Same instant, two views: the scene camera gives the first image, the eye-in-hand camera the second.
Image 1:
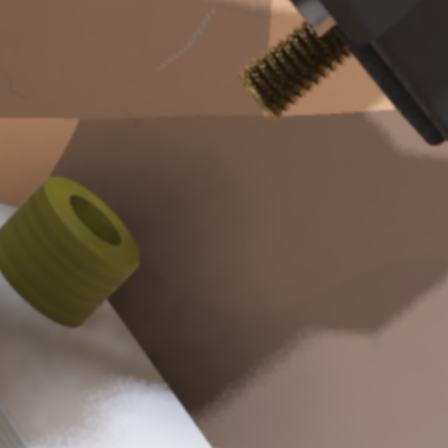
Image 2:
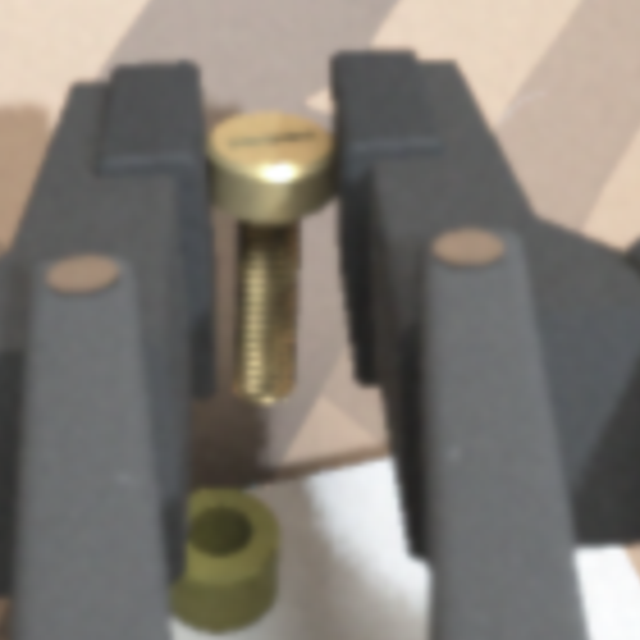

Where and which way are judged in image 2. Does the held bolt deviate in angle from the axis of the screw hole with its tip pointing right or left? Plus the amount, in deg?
0°
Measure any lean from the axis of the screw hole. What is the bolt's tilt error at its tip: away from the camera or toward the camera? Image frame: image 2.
The tip is off by 9° toward the camera.
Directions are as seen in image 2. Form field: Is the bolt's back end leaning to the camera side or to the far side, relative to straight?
The back end leans 9° to the far side.
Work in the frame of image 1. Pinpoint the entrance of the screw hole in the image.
(95, 220)
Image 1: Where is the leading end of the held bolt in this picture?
(257, 97)
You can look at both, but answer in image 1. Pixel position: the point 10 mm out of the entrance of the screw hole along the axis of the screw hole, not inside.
(165, 148)
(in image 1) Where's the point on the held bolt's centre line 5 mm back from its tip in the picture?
(298, 63)
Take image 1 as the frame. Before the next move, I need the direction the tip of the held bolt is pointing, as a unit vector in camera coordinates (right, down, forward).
[-0.77, 0.64, 0.06]
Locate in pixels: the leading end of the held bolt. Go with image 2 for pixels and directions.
(264, 385)
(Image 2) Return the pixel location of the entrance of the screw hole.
(220, 531)
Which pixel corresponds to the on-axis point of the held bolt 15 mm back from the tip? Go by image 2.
(268, 247)
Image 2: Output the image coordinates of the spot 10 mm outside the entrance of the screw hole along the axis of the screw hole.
(220, 462)
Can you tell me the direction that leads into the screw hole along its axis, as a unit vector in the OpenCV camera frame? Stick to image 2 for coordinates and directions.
[-0.07, 0.79, 0.61]
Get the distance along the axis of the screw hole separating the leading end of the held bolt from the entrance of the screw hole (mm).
20
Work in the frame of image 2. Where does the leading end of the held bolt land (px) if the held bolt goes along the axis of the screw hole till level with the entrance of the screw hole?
(260, 532)
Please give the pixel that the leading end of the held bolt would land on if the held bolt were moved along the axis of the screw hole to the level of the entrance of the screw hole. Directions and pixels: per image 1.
(109, 247)
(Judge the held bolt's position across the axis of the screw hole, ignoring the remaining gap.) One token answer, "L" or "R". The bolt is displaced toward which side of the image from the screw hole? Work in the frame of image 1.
R
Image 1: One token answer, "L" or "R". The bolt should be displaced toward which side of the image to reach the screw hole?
L
